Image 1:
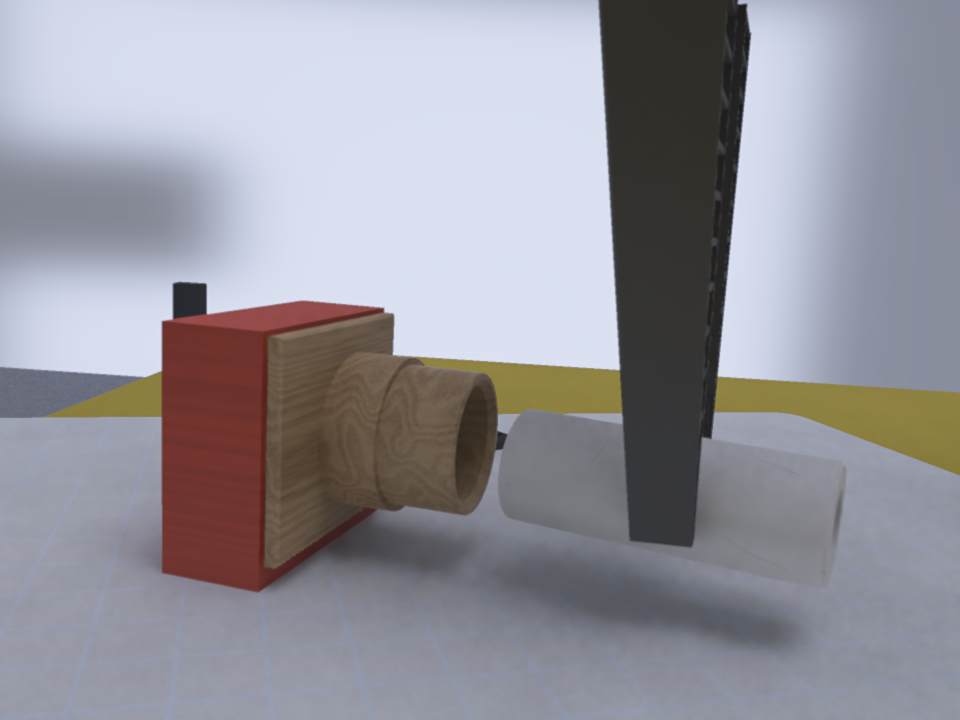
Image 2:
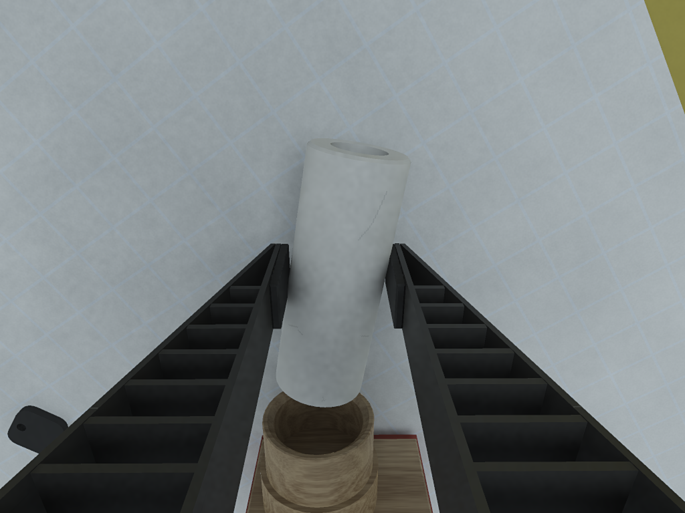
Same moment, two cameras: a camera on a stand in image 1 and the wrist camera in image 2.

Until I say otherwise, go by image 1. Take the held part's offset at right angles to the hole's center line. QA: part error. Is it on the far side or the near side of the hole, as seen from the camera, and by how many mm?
Far side, 1 mm
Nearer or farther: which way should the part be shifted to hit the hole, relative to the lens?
Nearer
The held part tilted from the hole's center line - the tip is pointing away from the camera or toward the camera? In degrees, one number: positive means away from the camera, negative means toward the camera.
9
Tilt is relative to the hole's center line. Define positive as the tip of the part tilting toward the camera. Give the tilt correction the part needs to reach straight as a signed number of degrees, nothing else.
9
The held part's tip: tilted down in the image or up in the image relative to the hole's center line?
up
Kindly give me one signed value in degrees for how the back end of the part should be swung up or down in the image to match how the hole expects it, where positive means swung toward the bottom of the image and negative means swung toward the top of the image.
-3°
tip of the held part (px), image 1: (522, 463)
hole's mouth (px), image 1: (477, 443)
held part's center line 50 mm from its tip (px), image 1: (712, 501)
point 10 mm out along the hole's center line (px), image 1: (512, 448)
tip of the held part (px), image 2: (318, 377)
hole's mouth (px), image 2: (318, 415)
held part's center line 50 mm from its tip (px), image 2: (343, 241)
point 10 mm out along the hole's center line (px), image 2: (318, 391)
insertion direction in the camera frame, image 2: [0.00, 0.93, 0.38]
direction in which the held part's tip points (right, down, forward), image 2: [-0.16, 0.92, 0.37]
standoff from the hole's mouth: 13 mm
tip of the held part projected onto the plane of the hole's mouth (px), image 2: (319, 407)
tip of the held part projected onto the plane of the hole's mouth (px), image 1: (476, 457)
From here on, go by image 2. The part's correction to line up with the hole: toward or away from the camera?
Toward
